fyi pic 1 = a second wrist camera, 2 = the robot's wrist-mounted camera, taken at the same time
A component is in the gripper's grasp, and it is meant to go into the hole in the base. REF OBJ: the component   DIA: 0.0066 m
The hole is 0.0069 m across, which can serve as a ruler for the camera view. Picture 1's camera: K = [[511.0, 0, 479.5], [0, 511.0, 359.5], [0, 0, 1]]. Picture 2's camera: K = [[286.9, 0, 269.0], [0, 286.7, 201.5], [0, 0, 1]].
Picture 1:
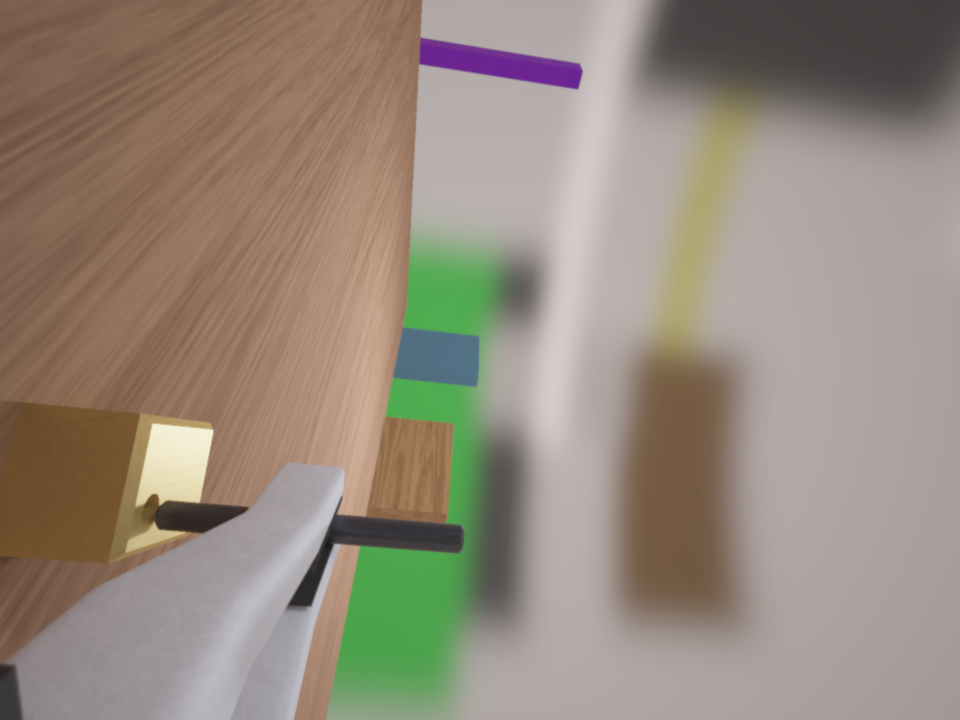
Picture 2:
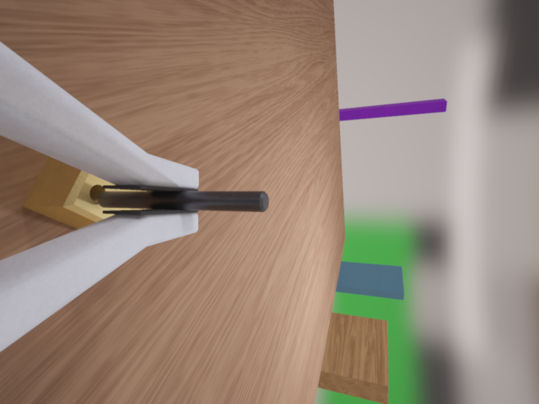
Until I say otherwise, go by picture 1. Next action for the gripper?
Shift the component 0.09 cm up in the image and 0.28 cm toward the camera. Then guide it straight in.
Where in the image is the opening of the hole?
(150,509)
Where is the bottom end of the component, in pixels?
(160,514)
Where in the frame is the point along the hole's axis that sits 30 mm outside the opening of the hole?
(289,520)
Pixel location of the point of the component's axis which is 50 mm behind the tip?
(383,532)
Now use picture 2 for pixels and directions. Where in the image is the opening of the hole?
(98,193)
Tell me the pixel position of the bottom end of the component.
(104,199)
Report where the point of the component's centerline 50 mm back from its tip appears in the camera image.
(213,200)
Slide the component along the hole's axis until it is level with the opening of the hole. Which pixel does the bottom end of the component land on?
(102,199)
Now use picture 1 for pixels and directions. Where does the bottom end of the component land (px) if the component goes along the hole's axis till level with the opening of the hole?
(155,514)
